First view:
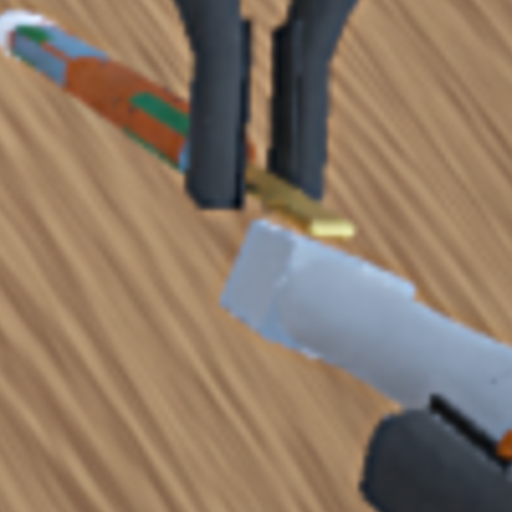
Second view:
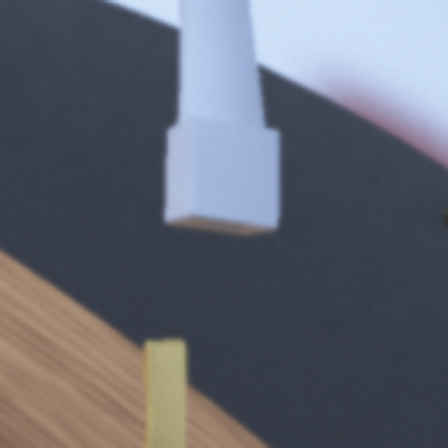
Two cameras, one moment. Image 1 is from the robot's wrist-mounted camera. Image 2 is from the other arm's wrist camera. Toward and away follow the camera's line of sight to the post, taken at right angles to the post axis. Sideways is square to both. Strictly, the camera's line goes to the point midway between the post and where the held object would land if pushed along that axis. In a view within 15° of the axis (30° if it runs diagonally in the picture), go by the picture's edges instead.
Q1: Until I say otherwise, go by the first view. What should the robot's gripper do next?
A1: Tilt the held piece's rear end 3° down in the image and 9° farther from the camera, pivoting on its leading end. Twist it 16° counterclockwise, as seen from its rear end. Shift the held piece 6.5 mm up in the image and 9.9 mm farther from the camera. Then slide it straight on.
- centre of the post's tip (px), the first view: [333, 232]
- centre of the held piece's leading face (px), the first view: [291, 282]
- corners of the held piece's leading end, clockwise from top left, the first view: [253, 216], [363, 260], [327, 346], [215, 304]
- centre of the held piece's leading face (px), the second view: [220, 226]
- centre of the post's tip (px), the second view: [164, 340]
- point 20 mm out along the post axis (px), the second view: [148, 163]
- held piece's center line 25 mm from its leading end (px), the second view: [217, 30]
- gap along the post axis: 13.2 mm
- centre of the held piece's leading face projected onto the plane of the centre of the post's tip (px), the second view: [229, 336]
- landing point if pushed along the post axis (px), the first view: [235, 239]
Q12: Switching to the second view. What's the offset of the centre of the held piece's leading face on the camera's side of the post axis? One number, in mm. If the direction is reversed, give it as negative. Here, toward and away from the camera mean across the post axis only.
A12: -8.6
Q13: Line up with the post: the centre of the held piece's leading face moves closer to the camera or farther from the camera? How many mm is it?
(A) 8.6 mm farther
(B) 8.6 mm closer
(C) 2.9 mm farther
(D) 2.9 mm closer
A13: B
